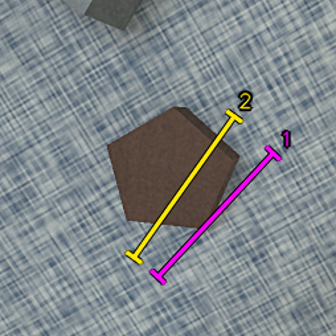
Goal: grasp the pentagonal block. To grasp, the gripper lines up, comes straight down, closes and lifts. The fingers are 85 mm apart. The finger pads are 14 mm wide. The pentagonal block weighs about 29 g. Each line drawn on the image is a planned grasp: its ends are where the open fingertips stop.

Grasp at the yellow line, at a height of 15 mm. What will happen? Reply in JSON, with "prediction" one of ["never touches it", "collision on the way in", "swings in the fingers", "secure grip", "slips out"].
{"prediction": "secure grip"}
